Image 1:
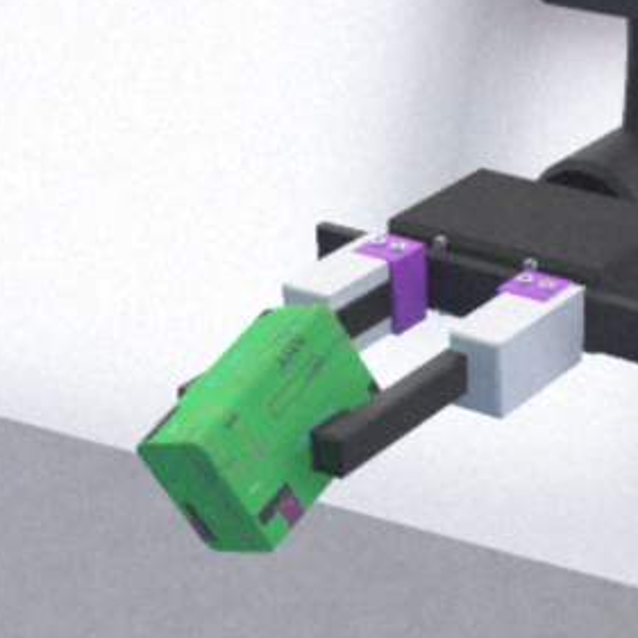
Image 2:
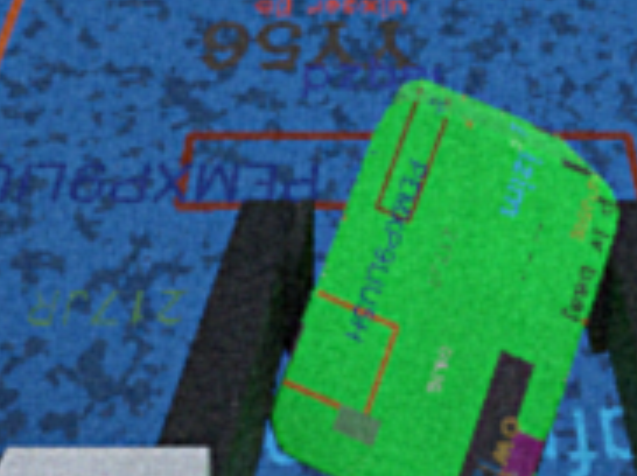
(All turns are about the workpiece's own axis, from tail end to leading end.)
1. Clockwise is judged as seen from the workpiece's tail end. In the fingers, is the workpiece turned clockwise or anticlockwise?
clockwise

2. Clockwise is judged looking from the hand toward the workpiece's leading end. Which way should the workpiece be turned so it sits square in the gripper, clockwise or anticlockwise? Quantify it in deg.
21 degrees anticlockwise
